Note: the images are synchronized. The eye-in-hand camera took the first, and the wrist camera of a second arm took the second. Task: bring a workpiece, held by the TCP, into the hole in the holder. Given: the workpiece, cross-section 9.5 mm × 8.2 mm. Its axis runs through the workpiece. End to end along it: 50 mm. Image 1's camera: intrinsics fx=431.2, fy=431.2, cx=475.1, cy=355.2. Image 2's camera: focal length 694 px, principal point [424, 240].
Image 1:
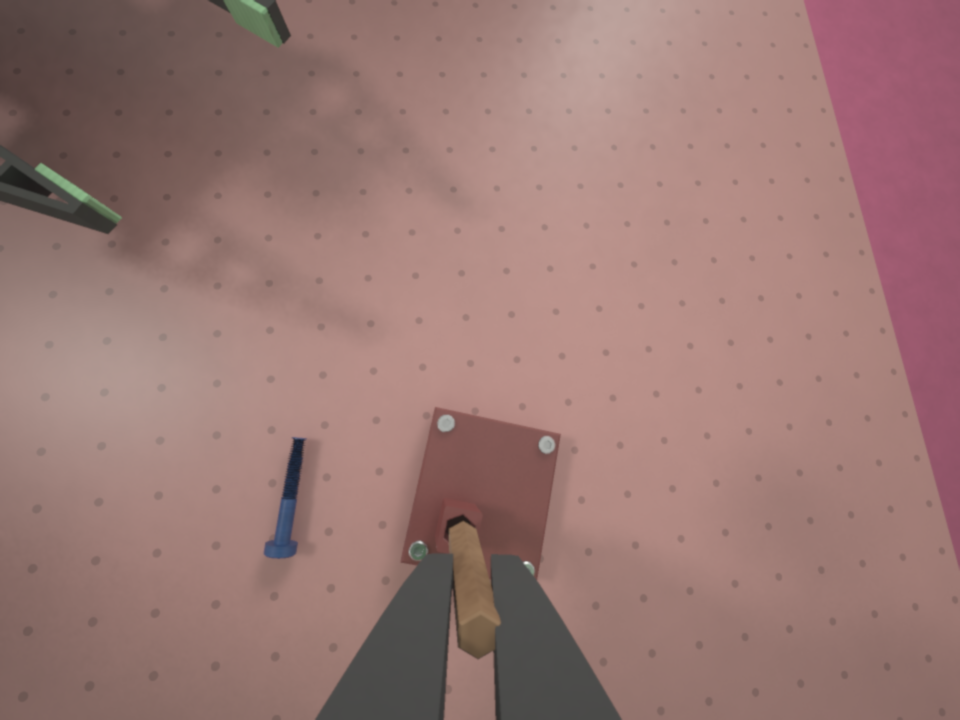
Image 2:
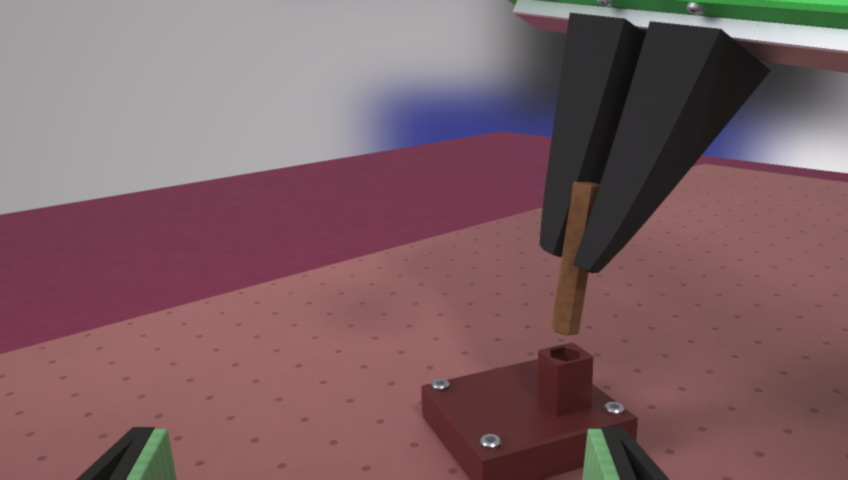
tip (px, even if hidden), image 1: [462, 536]
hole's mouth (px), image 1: [459, 531]
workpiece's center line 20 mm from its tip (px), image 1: [467, 565]
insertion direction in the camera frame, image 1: [-0.11, 0.18, 0.98]
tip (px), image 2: [564, 331]
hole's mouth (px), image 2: [565, 353]
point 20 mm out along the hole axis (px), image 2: [566, 298]
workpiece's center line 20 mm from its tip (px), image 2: [573, 273]
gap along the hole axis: 8 mm
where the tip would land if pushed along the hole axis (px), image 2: [564, 353]
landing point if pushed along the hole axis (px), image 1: [460, 530]
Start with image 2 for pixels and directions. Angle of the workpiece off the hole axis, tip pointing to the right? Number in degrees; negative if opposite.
-7
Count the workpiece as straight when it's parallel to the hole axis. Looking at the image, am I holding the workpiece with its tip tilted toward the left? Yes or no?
Yes
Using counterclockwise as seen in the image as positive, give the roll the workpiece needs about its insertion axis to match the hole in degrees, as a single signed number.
-10
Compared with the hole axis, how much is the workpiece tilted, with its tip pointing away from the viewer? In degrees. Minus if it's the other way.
-6
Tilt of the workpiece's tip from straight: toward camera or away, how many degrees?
Toward, 6°
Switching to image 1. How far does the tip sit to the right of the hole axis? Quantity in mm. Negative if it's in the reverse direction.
0
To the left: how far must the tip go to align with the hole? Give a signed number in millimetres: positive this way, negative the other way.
0
